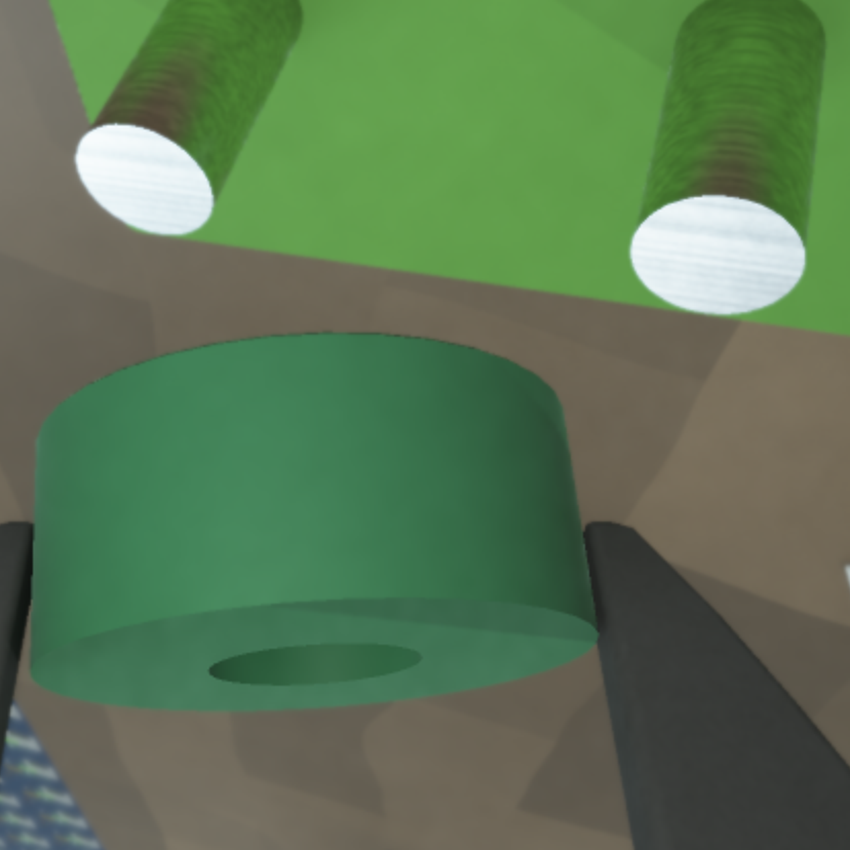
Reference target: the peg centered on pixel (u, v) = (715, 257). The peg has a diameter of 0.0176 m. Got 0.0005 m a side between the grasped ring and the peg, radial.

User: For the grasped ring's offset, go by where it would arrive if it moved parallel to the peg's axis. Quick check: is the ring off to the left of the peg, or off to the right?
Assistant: It's off to the left.
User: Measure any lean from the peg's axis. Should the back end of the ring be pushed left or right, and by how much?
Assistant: Left, 21°
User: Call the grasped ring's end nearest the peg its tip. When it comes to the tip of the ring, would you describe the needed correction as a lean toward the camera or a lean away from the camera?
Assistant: Away
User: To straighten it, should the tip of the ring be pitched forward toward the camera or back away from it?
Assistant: The tip should be pitched back away from the camera.
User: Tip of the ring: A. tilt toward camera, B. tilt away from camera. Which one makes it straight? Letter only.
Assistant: B
